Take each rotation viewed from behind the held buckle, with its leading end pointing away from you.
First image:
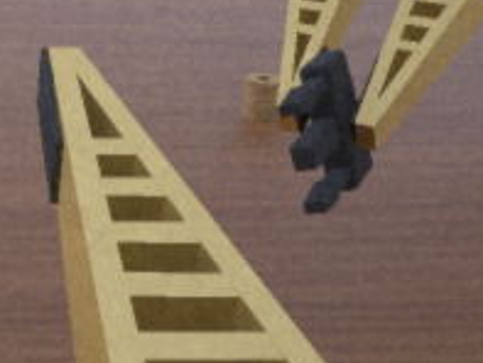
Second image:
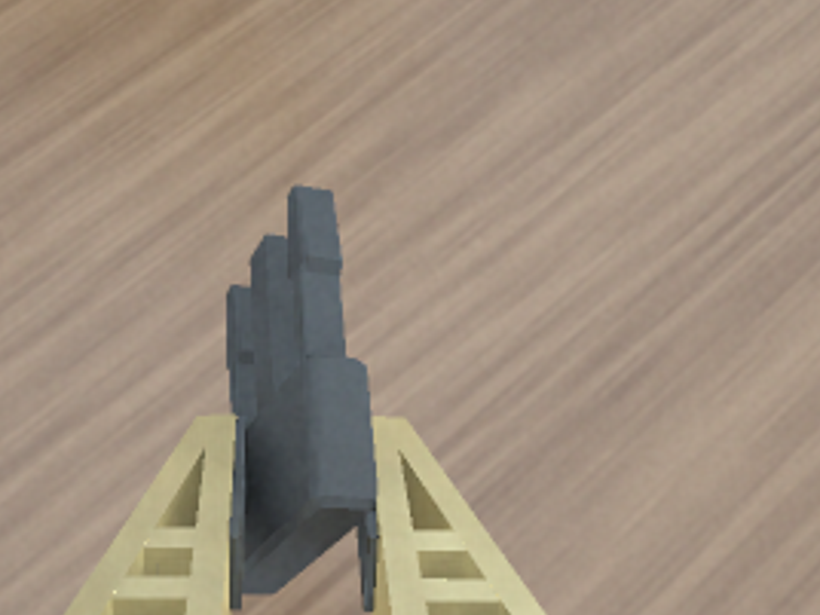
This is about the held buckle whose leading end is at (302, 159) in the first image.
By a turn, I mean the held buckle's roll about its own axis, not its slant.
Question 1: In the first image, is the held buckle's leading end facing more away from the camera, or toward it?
toward
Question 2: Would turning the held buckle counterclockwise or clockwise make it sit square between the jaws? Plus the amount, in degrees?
counterclockwise, 20°
